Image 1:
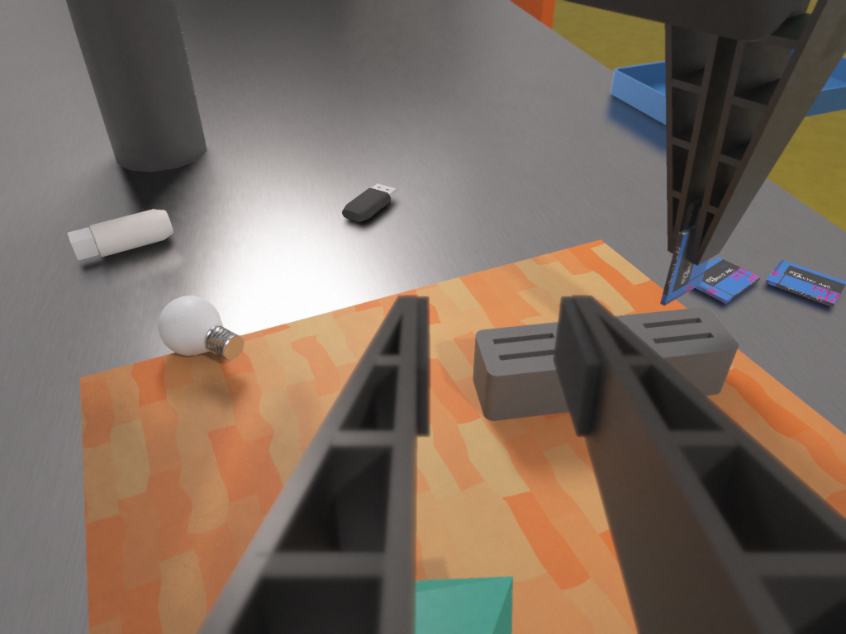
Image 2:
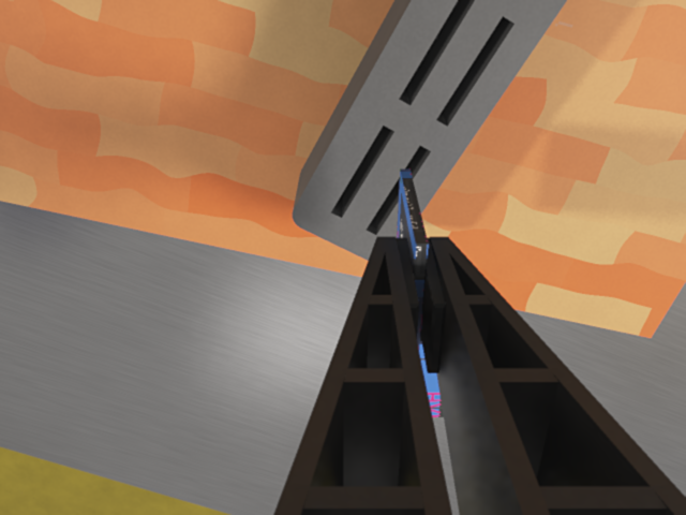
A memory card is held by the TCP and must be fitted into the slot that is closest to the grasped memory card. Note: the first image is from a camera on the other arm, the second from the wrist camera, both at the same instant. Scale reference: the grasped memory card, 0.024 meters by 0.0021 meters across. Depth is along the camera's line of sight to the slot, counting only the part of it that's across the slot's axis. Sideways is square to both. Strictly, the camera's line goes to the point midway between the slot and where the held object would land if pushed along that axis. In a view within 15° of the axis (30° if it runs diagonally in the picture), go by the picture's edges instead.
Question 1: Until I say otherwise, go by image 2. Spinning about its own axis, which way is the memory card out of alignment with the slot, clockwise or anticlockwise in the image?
It's out anticlockwise.
